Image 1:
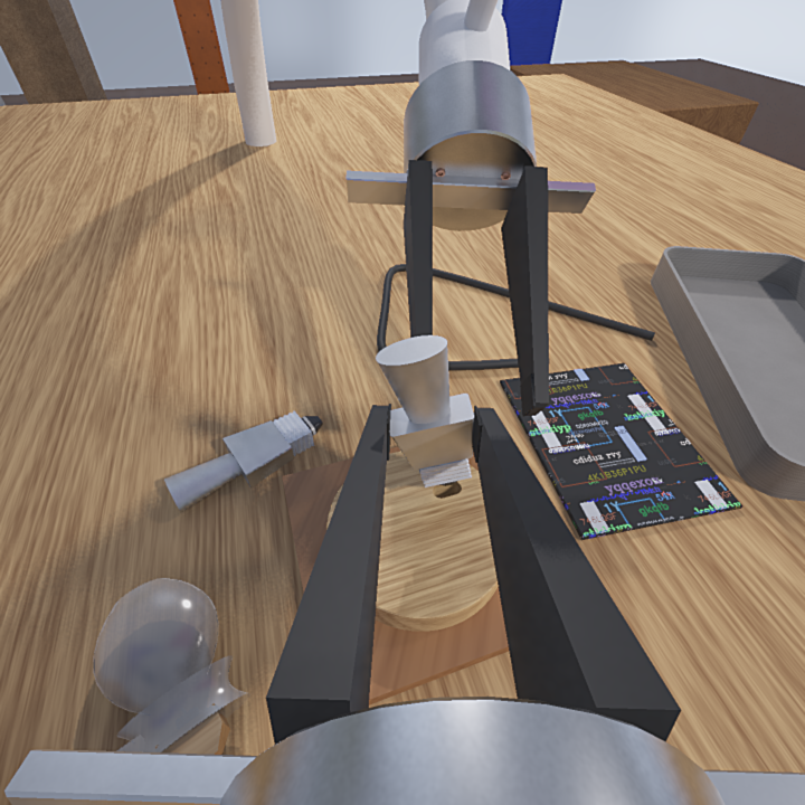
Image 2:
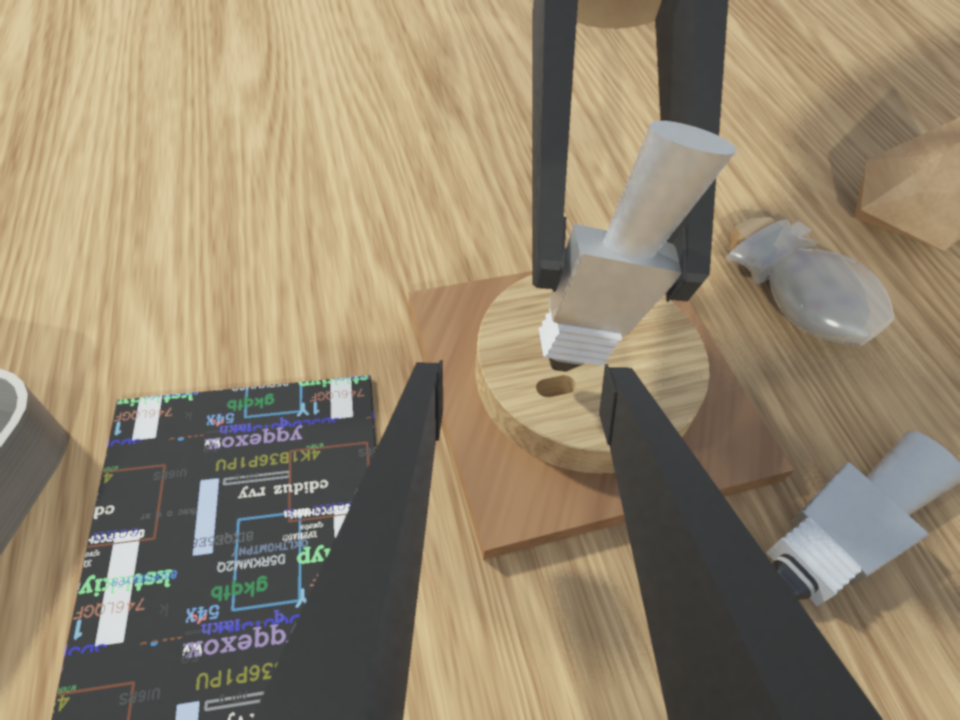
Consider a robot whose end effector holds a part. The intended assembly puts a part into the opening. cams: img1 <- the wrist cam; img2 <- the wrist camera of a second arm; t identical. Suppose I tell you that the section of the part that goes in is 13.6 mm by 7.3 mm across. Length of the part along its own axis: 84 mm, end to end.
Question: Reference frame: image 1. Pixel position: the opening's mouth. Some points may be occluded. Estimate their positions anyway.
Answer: (447, 489)
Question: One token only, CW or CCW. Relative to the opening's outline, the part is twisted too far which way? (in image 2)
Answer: CW
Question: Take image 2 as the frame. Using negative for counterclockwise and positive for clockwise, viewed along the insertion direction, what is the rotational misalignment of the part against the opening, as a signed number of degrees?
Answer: +12.6°
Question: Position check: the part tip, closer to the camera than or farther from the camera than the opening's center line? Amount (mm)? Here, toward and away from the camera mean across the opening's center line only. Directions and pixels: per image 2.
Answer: 2 mm farther
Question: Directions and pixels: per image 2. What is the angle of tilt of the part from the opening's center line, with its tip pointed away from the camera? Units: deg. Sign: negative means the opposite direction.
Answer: -8.1
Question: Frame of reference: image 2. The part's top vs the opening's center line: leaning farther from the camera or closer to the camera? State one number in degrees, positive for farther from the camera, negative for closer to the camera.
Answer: 8.1
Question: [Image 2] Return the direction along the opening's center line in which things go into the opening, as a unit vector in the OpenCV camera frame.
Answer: [-0.05, 0.60, 0.80]
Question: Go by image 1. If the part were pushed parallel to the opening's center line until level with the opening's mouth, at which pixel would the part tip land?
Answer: (447, 492)
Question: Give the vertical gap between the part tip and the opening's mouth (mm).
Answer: 8
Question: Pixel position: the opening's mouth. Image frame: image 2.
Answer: (556, 386)
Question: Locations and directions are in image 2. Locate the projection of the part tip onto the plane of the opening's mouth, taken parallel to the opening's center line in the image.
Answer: (555, 382)
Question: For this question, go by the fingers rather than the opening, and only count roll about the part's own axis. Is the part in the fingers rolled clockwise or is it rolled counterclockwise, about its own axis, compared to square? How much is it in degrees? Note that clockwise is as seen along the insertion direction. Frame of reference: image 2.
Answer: 8.0° counterclockwise
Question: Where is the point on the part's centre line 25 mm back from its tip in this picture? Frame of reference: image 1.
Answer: (440, 452)
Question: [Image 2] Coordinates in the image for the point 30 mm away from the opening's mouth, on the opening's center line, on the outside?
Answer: (570, 328)
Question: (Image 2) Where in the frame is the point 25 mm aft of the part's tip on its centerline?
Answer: (590, 314)
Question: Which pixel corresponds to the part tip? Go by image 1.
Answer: (448, 481)
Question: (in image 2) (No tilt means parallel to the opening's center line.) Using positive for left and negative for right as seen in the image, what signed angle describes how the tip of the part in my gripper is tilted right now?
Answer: 11.6°
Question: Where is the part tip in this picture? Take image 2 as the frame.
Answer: (559, 367)
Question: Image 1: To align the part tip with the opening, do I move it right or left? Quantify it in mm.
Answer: 0 mm
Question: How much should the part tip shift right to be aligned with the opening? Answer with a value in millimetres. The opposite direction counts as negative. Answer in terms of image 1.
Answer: 0
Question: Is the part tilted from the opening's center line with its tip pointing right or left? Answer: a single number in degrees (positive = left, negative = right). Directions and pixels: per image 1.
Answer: -11.9
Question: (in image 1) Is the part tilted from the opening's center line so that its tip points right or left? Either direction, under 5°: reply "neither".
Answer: Right
